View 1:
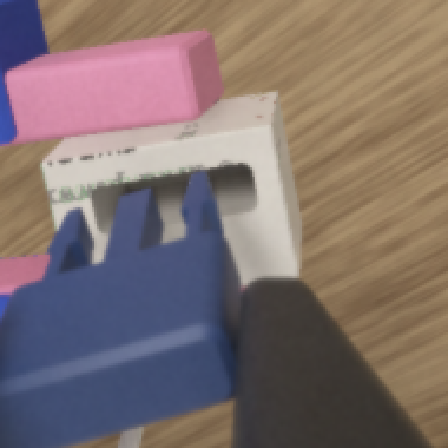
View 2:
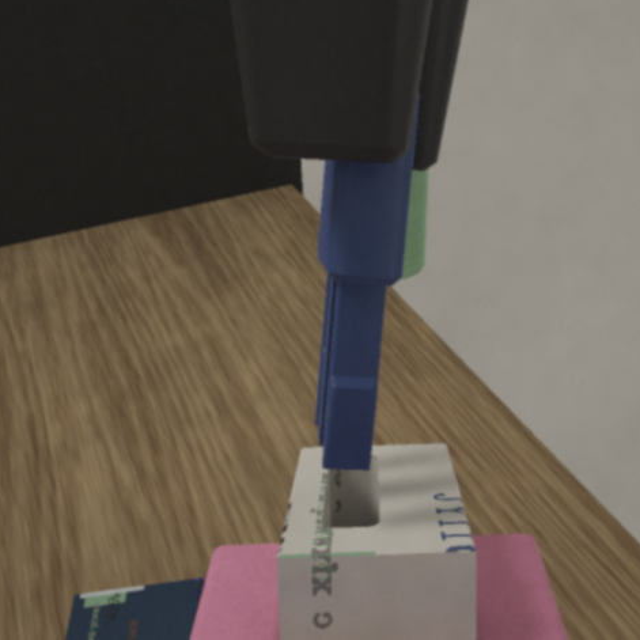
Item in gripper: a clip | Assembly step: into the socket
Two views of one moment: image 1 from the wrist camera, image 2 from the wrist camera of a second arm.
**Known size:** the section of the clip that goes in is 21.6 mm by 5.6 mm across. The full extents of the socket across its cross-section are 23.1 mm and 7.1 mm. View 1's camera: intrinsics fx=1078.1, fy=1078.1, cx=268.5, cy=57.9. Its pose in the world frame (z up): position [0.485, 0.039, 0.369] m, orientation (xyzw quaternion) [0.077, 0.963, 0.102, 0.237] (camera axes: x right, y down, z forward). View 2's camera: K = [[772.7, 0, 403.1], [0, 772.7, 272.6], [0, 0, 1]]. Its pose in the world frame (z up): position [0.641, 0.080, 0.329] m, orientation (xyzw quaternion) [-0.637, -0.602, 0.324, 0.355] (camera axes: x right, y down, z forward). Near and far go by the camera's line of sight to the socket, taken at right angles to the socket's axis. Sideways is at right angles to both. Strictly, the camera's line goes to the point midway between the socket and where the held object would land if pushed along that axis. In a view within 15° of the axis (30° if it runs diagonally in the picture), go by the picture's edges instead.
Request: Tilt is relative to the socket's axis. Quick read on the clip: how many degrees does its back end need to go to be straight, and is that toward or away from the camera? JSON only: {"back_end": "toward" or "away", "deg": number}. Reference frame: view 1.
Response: {"back_end": "toward", "deg": 3}
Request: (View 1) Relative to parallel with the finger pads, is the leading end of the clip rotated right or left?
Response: Left
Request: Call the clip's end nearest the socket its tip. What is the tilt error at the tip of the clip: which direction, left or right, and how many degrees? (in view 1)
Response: Left, 6°
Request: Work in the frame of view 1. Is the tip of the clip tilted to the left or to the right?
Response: The tip is tilted to the left.
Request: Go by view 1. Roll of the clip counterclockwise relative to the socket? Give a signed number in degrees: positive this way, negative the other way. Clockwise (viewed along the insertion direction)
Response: 7
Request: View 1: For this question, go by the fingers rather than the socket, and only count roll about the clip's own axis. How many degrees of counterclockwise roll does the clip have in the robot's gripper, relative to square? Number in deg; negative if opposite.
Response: 17
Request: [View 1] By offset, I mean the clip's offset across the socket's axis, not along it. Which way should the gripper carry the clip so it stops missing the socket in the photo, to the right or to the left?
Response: It should carry it to the right.
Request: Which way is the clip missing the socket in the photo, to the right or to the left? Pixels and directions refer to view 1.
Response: It's missing it to the left.
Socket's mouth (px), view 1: (174, 199)
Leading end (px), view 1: (142, 209)
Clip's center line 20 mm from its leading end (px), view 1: (128, 279)
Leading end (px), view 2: (339, 443)
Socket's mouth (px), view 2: (352, 486)
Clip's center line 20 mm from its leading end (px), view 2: (353, 289)
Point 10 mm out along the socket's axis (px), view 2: (350, 415)
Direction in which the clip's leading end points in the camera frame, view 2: [-0.09, 0.99, 0.09]
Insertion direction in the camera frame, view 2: [0.01, 0.99, 0.15]
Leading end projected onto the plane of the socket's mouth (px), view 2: (341, 497)
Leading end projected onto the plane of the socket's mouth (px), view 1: (150, 193)
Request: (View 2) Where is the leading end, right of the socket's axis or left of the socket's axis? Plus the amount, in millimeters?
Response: 1 mm left
